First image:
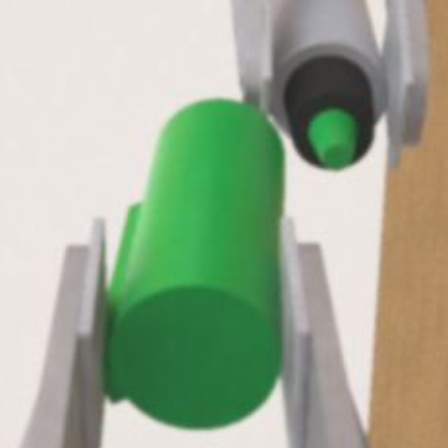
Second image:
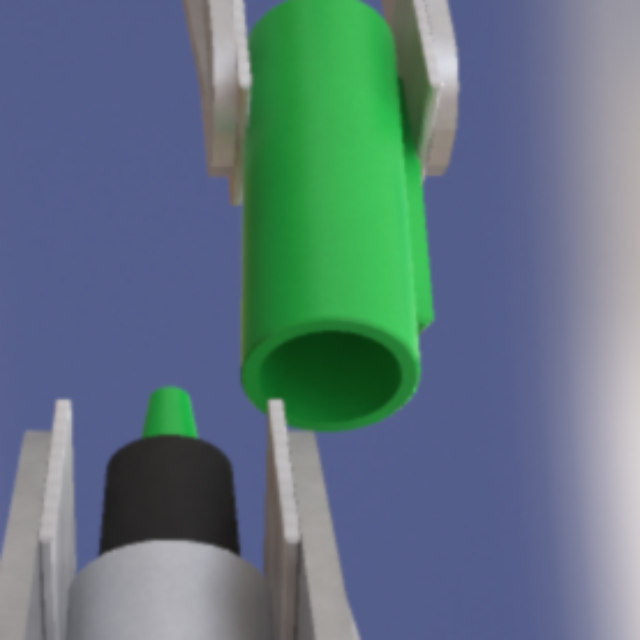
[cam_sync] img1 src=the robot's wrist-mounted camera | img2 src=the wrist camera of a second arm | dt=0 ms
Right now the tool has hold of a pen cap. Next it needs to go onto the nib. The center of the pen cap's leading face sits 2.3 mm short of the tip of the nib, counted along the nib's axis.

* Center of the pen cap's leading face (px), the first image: (219, 158)
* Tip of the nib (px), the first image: (337, 158)
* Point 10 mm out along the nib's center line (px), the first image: (341, 190)
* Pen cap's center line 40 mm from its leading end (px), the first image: (200, 313)
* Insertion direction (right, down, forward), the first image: [0.03, -0.46, 0.89]
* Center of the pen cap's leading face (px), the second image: (329, 378)
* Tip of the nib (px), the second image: (169, 399)
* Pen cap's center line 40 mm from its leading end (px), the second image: (320, 107)
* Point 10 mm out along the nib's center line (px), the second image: (168, 322)
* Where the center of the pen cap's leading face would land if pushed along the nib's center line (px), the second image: (331, 396)
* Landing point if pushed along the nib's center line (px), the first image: (220, 151)
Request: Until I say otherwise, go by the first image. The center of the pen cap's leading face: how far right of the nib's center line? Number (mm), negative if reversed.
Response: -15.5
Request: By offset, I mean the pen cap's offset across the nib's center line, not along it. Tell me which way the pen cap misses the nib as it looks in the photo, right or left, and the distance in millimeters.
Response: Left, 15.5 millimeters
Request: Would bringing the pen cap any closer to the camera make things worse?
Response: Yes
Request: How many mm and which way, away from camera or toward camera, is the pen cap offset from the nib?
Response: 2.1 mm toward the camera.
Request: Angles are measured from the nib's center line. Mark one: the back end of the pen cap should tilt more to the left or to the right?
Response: right
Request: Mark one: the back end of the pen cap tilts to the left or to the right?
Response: left
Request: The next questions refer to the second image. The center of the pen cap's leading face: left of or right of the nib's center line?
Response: Right
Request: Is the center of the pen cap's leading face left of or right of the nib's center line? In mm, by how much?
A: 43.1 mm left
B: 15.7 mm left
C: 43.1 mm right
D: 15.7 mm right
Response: D
